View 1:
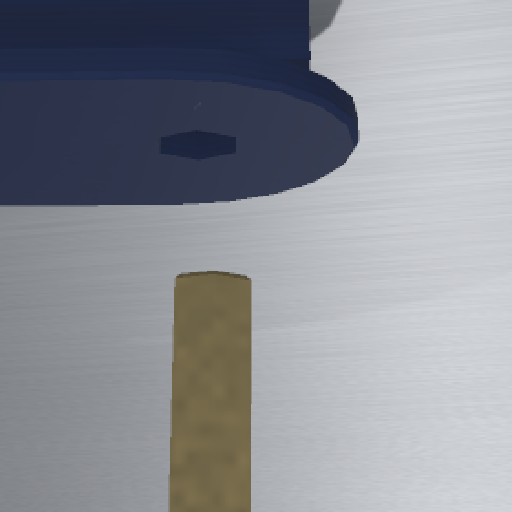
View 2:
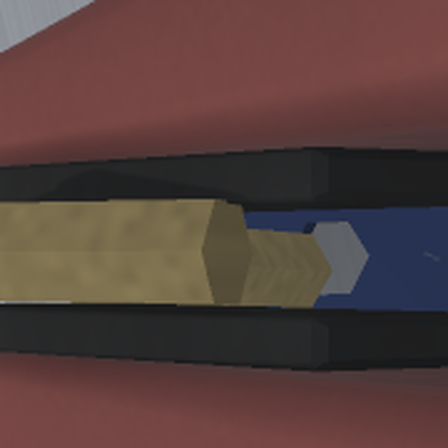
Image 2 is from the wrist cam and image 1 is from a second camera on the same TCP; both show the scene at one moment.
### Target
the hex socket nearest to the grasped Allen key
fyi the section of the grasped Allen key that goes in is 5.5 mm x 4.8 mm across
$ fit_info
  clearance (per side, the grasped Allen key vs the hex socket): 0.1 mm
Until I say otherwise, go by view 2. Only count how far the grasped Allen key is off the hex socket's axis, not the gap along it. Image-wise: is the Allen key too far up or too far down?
Too far down
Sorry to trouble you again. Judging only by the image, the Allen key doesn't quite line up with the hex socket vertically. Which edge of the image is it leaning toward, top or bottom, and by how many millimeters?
Bottom, 0.9 mm
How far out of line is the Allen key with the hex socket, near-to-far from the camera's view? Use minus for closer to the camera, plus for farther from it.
-1.2 mm
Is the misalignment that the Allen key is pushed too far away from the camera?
No
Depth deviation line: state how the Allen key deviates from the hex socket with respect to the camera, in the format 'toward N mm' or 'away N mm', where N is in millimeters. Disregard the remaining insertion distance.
toward 1.2 mm
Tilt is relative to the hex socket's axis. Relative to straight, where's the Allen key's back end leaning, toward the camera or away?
It's leaning away from the camera.
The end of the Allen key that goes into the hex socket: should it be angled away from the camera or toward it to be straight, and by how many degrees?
Away from the camera, 2°
